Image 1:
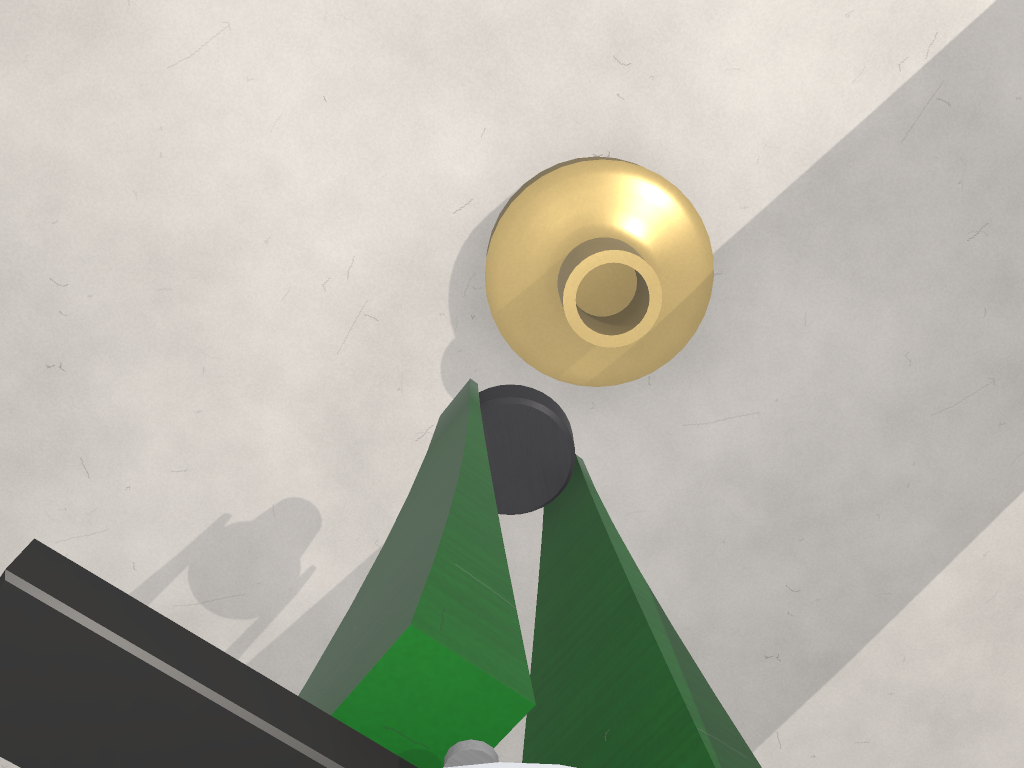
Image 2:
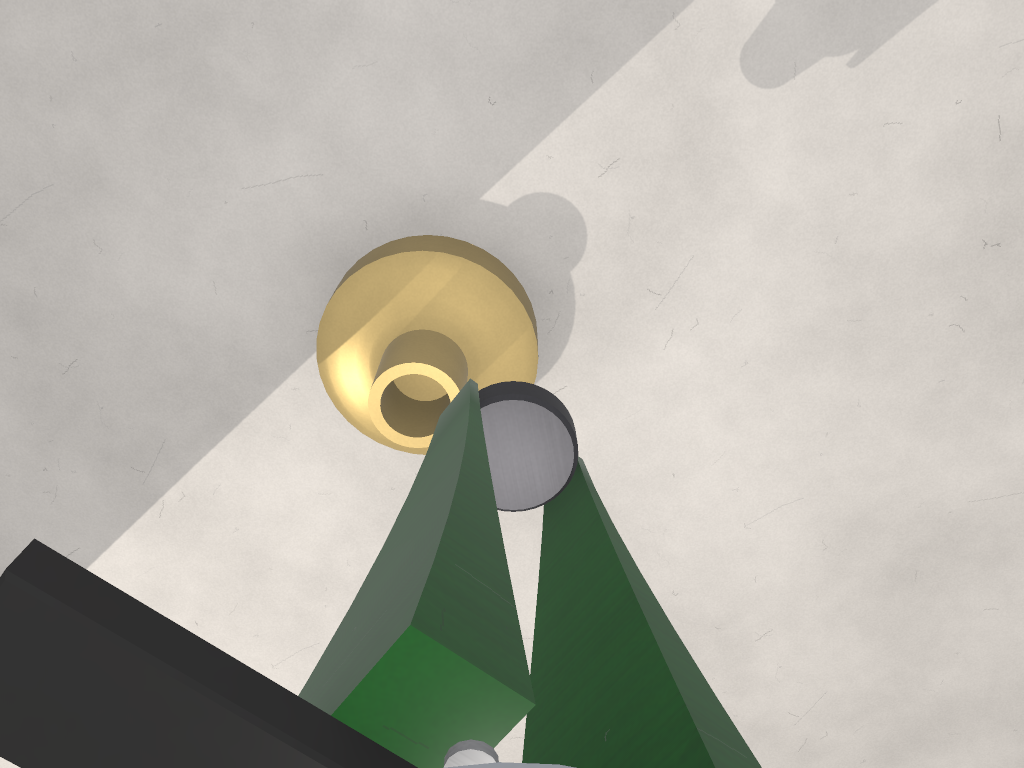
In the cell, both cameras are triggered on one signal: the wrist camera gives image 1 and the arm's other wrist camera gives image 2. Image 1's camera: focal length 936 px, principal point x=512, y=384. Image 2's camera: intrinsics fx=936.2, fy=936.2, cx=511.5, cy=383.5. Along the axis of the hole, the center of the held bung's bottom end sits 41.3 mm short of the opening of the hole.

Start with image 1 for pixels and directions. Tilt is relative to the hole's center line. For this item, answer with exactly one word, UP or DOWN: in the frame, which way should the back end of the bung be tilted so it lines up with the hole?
UP
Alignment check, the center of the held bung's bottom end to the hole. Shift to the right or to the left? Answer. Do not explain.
right
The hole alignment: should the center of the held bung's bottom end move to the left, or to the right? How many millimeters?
28.5 mm right
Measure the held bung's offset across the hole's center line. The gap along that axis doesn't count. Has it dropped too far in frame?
Yes
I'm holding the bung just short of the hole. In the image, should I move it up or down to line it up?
up
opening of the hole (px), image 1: x=612, y=299
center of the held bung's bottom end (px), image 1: x=510, y=413
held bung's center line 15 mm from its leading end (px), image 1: x=510, y=439
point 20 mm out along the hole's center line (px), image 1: x=621, y=315
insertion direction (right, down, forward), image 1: [-0.01, -0.28, 0.96]
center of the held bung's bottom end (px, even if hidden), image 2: x=513, y=410
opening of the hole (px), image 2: x=415, y=406
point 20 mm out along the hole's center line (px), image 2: x=407, y=439
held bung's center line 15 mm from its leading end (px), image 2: x=513, y=436
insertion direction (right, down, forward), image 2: [0.01, -0.42, 0.91]
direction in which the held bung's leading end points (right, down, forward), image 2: [0.00, -0.35, 0.94]
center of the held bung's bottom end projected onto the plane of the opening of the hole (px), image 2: x=515, y=344
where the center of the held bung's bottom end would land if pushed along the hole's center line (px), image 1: x=508, y=367
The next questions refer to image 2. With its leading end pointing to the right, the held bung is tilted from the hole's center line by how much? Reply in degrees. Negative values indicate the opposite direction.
0
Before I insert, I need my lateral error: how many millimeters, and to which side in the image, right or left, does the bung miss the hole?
25.3 mm, right
